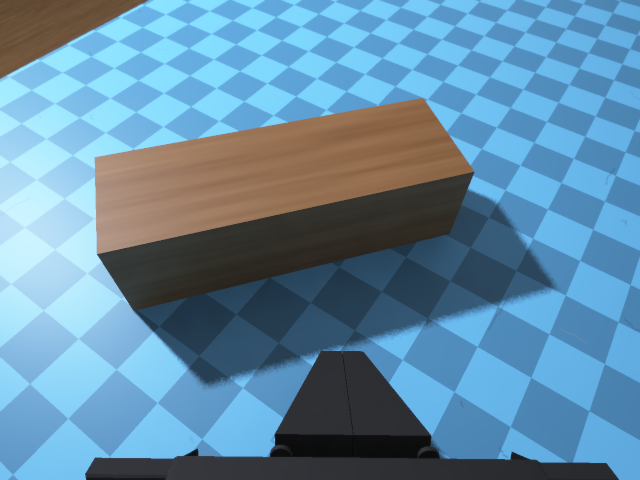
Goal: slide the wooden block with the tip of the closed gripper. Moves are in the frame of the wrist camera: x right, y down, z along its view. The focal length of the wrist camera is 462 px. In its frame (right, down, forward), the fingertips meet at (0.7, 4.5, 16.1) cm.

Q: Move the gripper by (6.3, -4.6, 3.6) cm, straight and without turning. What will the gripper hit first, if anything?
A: Nothing
